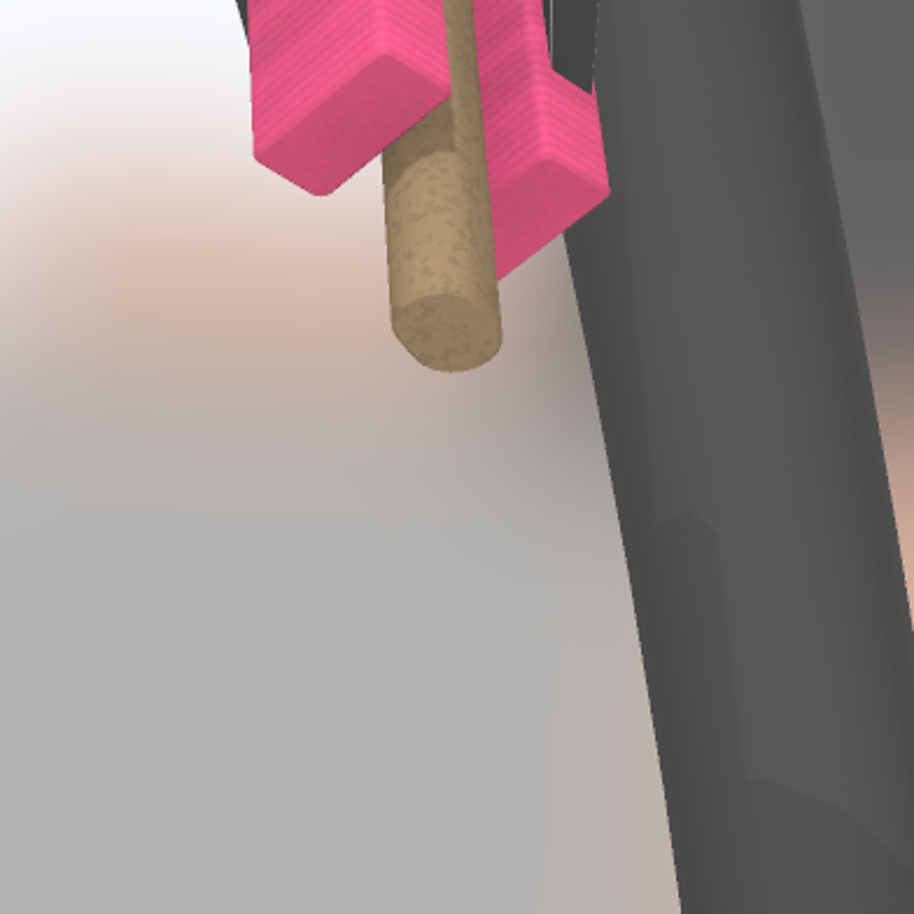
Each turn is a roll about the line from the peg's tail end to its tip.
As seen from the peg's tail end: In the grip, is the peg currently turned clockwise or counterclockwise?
Counterclockwise
